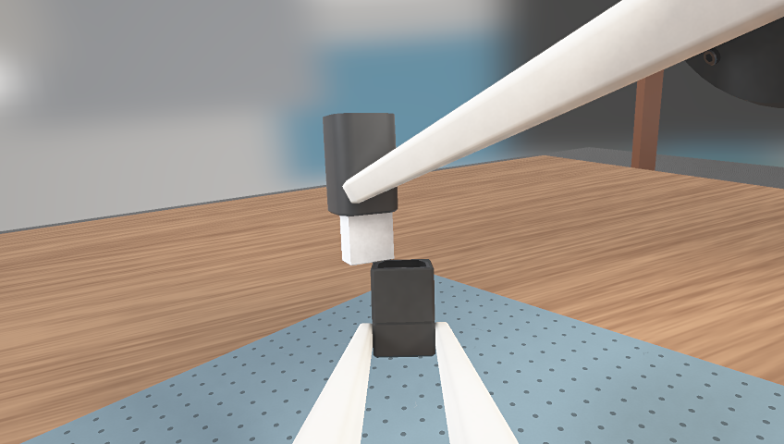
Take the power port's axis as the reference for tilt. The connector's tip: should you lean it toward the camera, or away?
toward
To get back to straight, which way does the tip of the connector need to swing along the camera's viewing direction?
Toward the camera
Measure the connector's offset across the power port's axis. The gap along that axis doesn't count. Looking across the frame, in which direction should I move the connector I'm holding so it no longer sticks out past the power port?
To the right.
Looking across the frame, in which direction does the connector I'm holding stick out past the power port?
To the left.
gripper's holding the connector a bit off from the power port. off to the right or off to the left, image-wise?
to the left
